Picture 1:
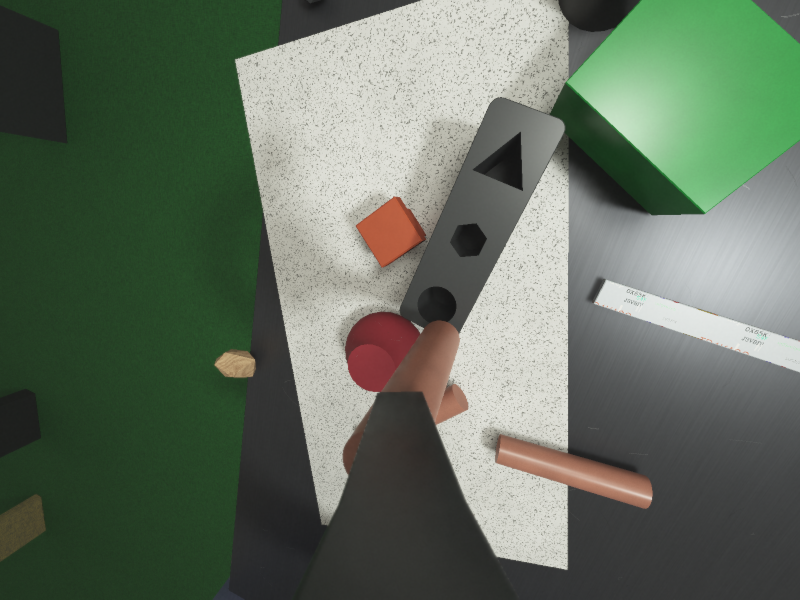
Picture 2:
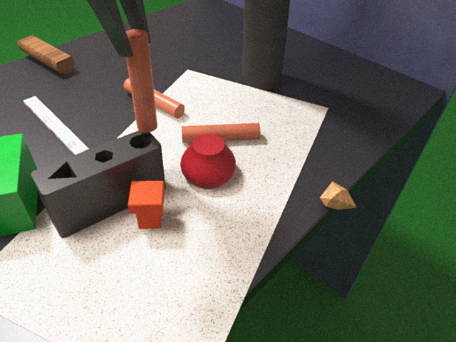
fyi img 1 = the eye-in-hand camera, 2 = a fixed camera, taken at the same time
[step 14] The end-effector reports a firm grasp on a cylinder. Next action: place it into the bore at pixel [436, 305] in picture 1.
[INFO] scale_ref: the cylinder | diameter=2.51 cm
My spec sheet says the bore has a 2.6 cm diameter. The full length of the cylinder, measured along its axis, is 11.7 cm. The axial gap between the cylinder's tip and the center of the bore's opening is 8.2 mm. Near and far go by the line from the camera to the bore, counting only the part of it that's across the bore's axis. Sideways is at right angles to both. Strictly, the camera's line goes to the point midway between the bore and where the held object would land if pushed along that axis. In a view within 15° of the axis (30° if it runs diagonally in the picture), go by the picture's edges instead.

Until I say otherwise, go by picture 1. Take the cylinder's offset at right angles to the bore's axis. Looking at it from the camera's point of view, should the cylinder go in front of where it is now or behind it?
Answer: front
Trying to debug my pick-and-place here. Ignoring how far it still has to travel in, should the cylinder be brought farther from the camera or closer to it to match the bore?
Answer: Closer
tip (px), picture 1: (440, 339)
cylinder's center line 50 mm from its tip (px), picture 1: (424, 372)
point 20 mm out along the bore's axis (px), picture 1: (430, 313)
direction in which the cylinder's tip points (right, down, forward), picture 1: [0.28, -0.23, 0.93]
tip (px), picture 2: (147, 126)
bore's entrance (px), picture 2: (140, 141)
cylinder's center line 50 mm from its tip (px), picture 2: (142, 91)
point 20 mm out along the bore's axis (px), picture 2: (138, 128)
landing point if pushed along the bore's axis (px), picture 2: (148, 131)
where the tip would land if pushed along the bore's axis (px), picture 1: (442, 334)
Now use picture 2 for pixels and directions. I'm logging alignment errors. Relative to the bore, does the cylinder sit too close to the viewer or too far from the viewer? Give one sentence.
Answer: It sits too far from the viewer.
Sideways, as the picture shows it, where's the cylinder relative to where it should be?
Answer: Too far right
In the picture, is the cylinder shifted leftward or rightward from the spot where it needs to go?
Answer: It's shifted rightward.
